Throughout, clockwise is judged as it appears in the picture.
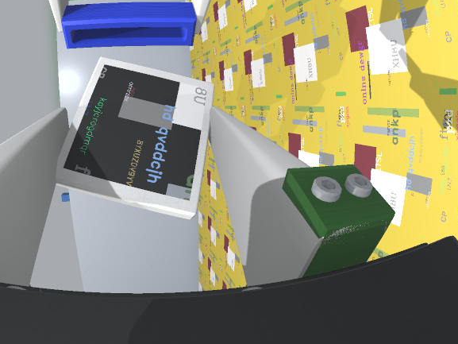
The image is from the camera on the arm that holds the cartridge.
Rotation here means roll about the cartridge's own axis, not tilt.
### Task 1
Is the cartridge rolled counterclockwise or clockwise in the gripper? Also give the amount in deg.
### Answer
clockwise, 5°
